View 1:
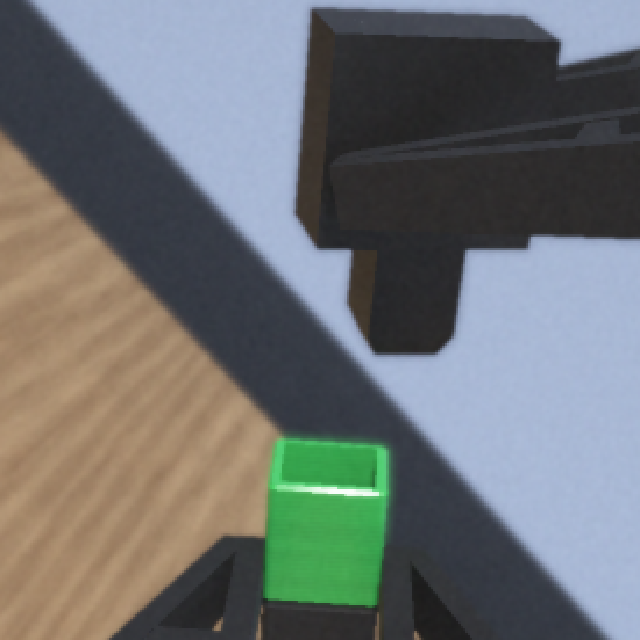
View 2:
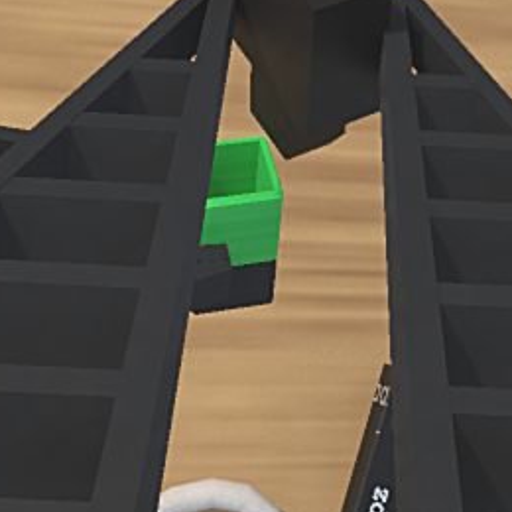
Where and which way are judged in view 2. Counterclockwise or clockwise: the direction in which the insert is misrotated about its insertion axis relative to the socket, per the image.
counterclockwise
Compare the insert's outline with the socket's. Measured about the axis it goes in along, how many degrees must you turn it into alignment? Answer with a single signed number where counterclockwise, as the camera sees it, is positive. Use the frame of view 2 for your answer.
-15 degrees
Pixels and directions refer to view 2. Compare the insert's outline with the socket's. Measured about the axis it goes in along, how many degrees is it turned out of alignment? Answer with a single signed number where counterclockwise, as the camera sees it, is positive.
+15 degrees
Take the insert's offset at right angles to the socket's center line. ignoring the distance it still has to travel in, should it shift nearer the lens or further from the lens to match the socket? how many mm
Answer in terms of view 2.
further from the lens, 4 mm
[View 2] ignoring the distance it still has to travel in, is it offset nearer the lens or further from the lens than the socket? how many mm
nearer the lens, 4 mm
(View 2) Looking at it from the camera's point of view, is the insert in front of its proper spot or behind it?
front
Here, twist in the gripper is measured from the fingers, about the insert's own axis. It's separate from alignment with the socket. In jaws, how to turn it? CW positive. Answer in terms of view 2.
+31°
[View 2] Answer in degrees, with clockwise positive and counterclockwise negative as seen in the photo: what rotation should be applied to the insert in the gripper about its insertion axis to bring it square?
+31°
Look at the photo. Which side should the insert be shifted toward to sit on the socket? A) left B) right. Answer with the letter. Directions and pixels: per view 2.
A
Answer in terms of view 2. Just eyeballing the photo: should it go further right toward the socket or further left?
It should go further left.
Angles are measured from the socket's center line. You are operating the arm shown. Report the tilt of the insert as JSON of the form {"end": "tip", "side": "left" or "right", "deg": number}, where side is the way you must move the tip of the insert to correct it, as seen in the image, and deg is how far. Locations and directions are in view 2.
{"end": "tip", "side": "left", "deg": 2}
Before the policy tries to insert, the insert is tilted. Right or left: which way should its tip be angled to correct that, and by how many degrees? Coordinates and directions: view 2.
Left, 2 degrees
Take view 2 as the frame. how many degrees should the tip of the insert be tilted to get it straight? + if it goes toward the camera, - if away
+2°
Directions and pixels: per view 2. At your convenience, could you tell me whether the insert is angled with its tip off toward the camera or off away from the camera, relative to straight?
Away
